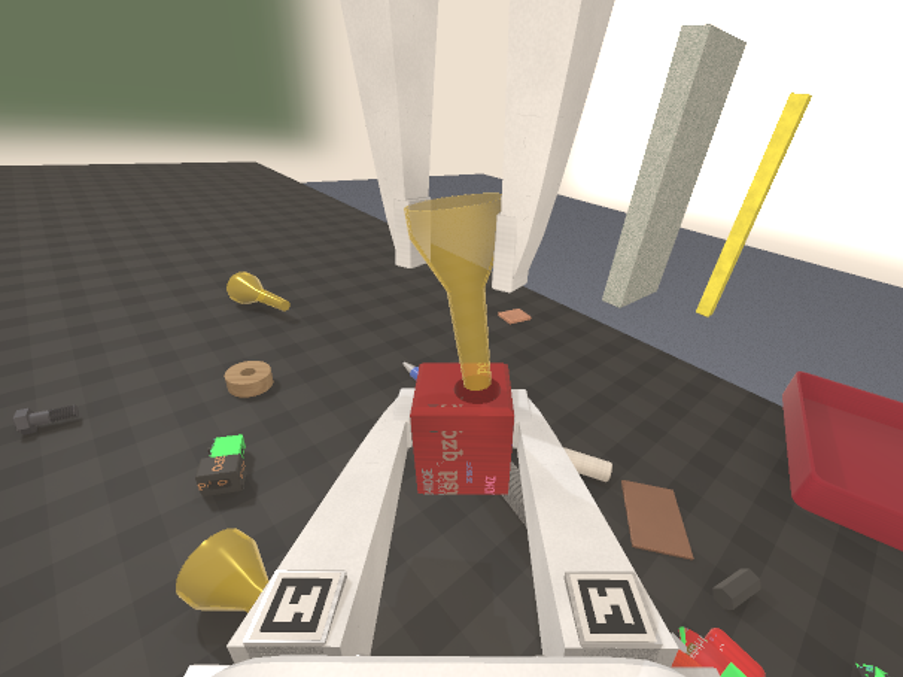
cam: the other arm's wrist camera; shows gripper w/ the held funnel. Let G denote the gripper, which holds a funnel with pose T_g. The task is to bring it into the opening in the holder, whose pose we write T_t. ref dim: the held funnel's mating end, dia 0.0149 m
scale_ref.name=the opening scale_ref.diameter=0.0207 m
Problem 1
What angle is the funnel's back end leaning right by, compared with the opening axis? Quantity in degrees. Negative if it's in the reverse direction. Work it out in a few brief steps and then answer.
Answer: Tip at (477, 383)
50 mm back along its center line: (463, 270)
If it were straight, that would be at (479, 274)
The difference has a component of 16.0 px left
At about 2.68 px/mm, that's 16.0 / 2.68 = 6.0 mm
Its back end leans asin(6.0 / 50) = 7° that way, so its tip points right
Answer: -7
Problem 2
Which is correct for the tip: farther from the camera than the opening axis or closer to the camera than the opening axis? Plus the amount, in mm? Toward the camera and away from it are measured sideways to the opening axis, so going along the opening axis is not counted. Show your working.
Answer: Tip at (477, 383), opening at (477, 388)
Gap along the axis ≈ 3.0 mm
Pushed straight in, it lands at (477, 388)
Its miss has a component of 0.0 px farther from the camera
Scale that way ≈ 1.4 px/mm
Offset = 0.0 / 1.4 = 0.0 mm
Answer: 0.0 mm
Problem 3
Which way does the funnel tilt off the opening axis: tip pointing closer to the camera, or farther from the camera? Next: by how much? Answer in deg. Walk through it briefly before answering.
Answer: If it were straight, the funnel would be seen about 53° from end-on
It's seen about 59° from end-on
Its back end leans 59 - 53 = 6° farther from the camera, so its tip points closer to the camera
Answer: Closer, 6 deg
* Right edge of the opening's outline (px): (501, 389)
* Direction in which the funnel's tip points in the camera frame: [0.11, 0.88, 0.45]
